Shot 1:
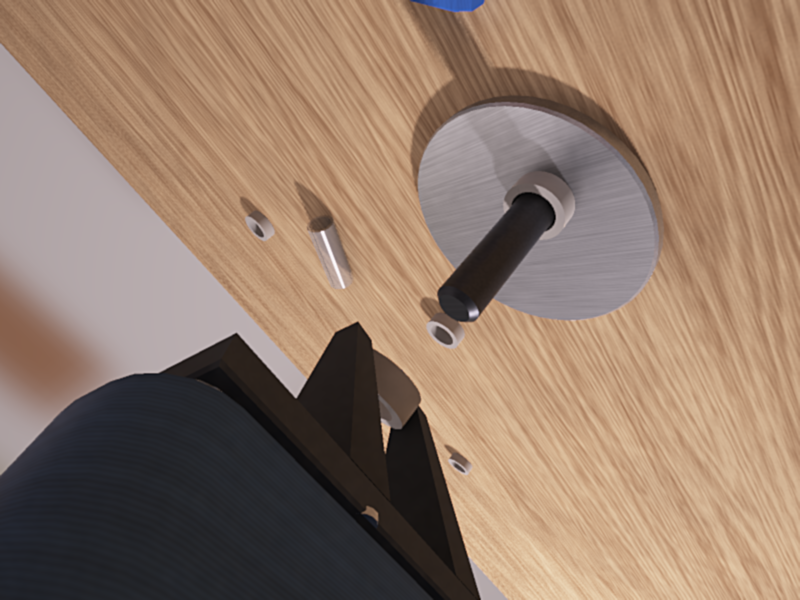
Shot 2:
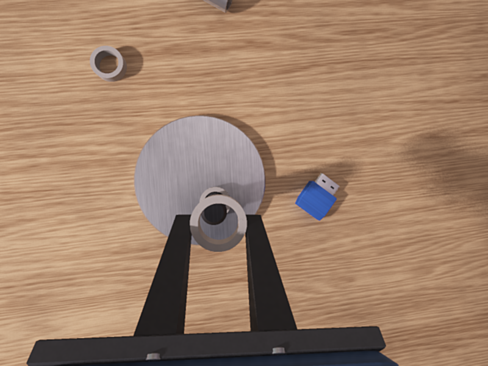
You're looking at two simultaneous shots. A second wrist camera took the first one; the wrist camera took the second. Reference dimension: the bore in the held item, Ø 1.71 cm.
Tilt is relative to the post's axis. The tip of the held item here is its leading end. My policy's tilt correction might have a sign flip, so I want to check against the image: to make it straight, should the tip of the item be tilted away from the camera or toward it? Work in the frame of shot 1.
The tip should be tilted away from the camera.
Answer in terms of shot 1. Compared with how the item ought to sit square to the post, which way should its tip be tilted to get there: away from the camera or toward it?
Away from the camera
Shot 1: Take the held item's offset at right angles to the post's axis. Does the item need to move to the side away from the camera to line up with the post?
Yes
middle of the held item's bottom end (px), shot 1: [386, 374]
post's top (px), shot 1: [453, 308]
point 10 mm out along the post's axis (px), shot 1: [435, 331]
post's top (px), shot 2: [213, 212]
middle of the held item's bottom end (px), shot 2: [219, 220]
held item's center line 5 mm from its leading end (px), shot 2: [218, 222]
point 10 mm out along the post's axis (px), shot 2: [213, 215]
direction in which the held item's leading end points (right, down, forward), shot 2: [-0.07, -0.01, 1.00]
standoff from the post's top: 30.2 mm
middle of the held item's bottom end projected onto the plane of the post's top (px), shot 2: [219, 211]
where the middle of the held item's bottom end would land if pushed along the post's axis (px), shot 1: [448, 301]
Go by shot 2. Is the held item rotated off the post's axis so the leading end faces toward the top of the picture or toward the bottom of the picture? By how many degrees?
down, 1.2°
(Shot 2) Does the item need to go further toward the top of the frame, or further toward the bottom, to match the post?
Further toward the bottom
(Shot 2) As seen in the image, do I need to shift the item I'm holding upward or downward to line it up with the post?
downward
